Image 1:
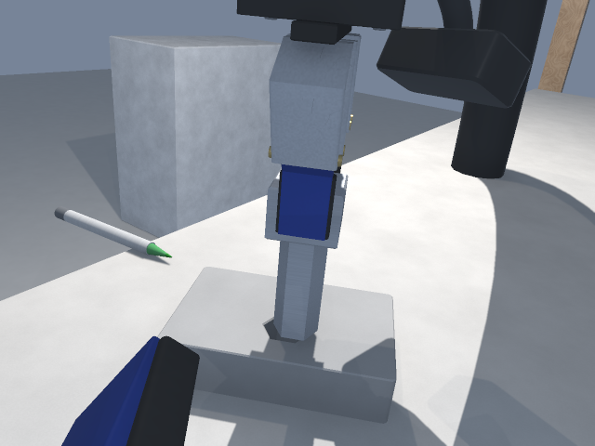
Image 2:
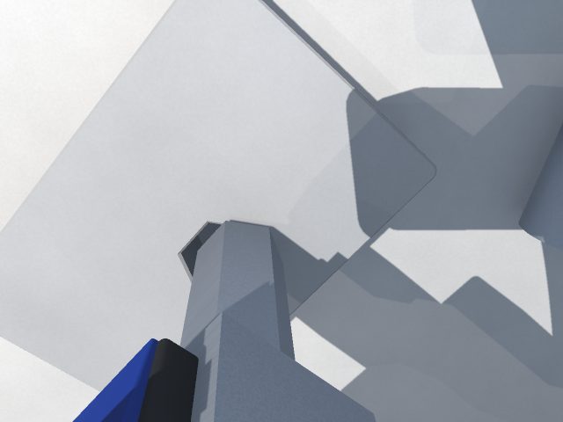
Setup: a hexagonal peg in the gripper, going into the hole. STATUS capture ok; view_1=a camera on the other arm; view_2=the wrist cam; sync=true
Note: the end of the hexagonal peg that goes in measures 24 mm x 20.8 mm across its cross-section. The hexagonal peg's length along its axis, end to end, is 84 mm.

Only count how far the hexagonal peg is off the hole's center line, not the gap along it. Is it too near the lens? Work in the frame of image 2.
Yes
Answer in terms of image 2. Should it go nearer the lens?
No
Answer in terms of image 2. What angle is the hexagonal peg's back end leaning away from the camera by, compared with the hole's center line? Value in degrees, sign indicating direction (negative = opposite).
0.0
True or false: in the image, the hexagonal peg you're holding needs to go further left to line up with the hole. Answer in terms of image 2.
True
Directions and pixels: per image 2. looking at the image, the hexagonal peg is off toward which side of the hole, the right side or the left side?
the right side
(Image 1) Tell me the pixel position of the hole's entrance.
[286, 327]
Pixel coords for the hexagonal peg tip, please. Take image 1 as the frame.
[295, 327]
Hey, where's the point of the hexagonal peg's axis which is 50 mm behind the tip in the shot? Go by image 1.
[303, 244]
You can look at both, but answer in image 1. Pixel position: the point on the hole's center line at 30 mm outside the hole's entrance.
[290, 280]
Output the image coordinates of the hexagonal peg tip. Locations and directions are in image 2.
[240, 257]
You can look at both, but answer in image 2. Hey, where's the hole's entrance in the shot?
[224, 261]
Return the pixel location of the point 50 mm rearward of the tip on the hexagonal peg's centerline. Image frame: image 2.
[237, 388]
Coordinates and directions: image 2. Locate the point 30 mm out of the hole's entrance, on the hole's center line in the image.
[219, 326]
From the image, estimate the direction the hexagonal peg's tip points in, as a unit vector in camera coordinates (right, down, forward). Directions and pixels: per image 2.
[-0.06, -0.41, 0.91]
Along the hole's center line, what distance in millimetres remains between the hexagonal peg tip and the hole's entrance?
2.8 mm
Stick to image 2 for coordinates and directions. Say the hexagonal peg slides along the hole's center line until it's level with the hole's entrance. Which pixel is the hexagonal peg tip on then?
[240, 252]
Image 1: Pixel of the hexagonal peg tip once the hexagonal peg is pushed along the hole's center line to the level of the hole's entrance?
[294, 331]
